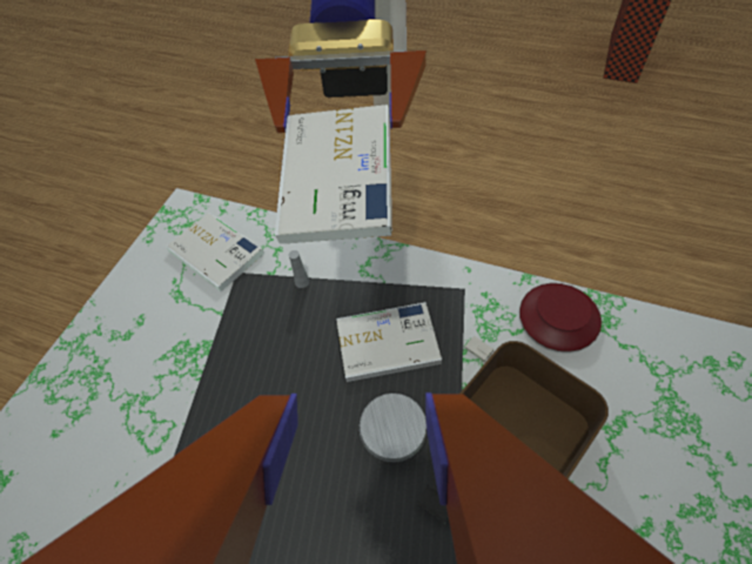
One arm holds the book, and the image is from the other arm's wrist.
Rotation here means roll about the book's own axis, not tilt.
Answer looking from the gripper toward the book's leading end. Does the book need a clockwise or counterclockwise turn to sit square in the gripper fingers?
Counterclockwise
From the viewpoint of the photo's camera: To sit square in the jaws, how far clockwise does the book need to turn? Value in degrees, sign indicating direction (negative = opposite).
4.7
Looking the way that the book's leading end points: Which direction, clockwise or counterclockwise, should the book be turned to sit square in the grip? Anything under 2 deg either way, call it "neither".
Counterclockwise
